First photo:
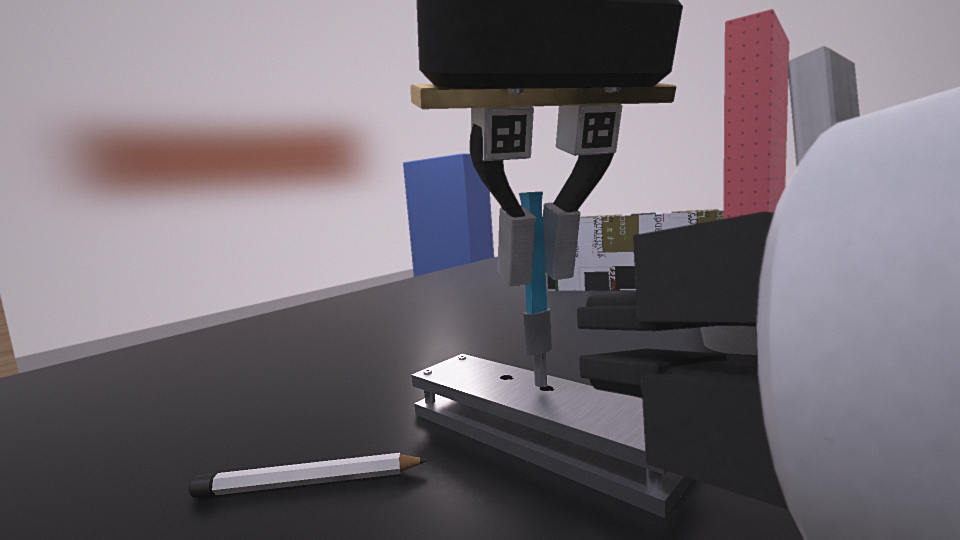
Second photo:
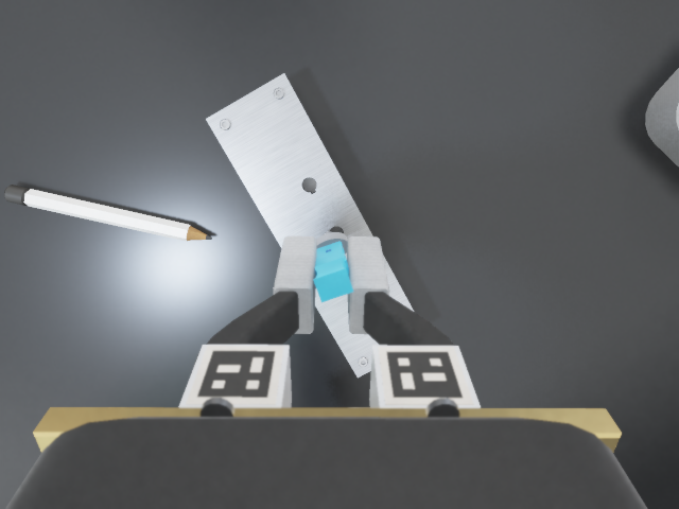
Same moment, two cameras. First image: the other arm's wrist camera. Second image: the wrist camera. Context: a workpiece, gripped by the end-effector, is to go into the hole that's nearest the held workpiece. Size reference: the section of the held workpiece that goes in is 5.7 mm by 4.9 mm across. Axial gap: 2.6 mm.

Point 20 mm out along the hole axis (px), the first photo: [543, 342]
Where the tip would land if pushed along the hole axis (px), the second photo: [328, 236]
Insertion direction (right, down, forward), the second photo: [-0.02, -0.19, 0.98]
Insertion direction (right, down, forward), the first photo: [0.07, 0.99, 0.15]
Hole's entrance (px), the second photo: [336, 233]
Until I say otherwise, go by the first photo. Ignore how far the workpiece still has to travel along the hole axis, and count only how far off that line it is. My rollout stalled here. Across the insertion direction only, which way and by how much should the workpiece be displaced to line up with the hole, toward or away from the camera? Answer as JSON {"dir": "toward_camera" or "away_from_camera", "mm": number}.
{"dir": "away_from_camera", "mm": 2}
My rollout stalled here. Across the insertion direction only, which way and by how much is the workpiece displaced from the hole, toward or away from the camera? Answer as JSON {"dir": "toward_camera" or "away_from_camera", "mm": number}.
{"dir": "toward_camera", "mm": 2}
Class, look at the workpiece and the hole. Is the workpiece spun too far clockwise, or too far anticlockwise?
clockwise
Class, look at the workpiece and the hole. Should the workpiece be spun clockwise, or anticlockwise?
anticlockwise
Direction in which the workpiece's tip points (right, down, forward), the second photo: [-0.04, -0.17, 0.98]
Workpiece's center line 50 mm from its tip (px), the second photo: [331, 261]
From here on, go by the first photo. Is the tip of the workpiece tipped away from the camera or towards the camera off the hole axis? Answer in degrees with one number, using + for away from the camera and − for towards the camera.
-1
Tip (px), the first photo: [540, 384]
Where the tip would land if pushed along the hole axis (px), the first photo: [541, 390]
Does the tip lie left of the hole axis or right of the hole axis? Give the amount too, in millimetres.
Left, 2 mm
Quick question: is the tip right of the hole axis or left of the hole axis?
Left
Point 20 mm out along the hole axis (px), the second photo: [337, 241]
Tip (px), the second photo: [329, 237]
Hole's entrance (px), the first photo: [546, 388]
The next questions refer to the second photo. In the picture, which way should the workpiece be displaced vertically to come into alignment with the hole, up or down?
Up
